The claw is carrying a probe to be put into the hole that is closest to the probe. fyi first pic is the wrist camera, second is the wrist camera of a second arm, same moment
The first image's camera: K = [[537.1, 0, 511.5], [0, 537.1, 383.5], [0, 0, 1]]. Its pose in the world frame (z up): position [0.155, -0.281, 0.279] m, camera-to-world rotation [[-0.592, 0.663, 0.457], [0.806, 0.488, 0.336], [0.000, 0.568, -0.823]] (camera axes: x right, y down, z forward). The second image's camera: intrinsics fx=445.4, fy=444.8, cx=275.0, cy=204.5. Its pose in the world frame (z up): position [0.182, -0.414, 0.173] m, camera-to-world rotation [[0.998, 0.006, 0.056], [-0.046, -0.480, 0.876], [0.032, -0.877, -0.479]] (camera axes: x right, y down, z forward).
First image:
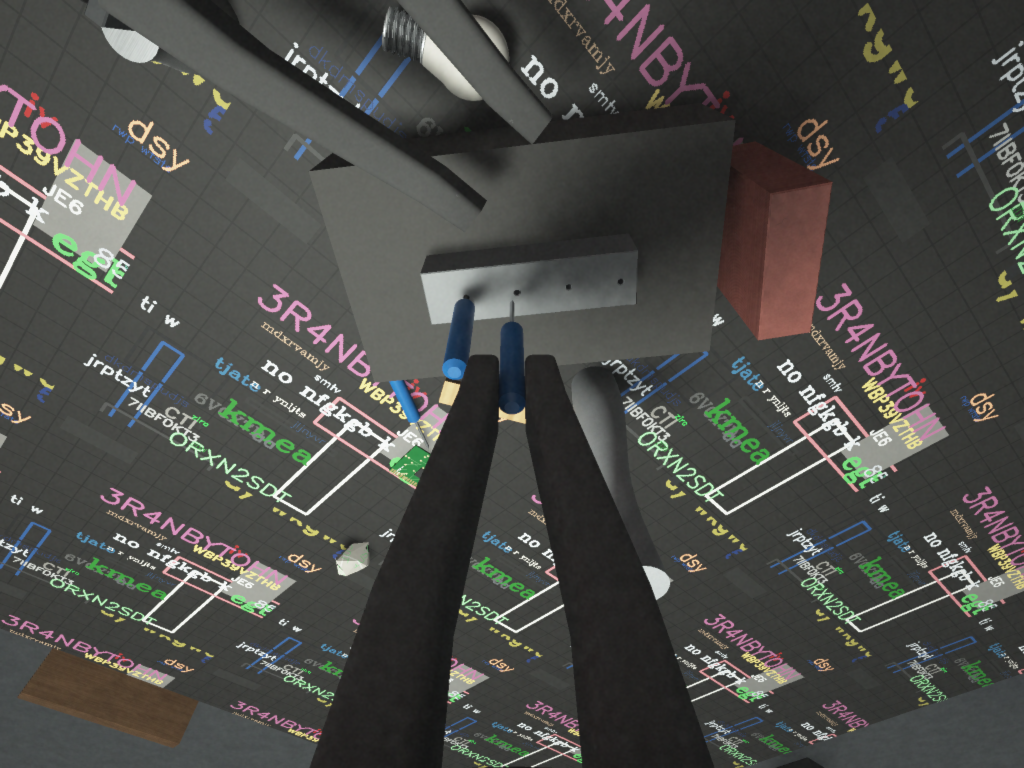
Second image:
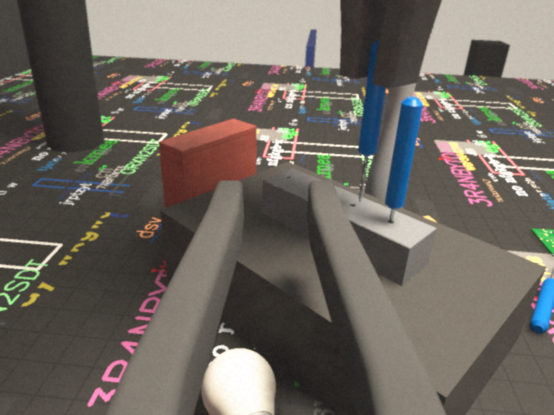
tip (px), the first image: [511, 300]
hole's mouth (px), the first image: [517, 292]
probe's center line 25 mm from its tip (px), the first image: [511, 328]
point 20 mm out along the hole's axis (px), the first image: [517, 314]
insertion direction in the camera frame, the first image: [0.00, -0.57, 0.82]
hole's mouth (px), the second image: [352, 205]
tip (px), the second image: [359, 202]
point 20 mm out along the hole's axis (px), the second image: [357, 168]
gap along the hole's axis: 1.6 mm
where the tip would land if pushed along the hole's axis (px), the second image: [359, 205]
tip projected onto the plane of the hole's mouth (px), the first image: [511, 298]

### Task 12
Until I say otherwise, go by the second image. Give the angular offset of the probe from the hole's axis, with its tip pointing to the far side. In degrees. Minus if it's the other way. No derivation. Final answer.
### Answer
0

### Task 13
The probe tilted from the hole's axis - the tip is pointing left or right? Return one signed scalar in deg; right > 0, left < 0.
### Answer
0

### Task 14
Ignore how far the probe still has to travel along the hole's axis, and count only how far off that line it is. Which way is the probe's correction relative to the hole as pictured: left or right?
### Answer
Left

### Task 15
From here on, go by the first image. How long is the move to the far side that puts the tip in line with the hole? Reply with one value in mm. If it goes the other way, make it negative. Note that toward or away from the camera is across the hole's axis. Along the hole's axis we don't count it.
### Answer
-2.7

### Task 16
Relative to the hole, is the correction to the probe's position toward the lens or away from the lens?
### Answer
Toward the lens
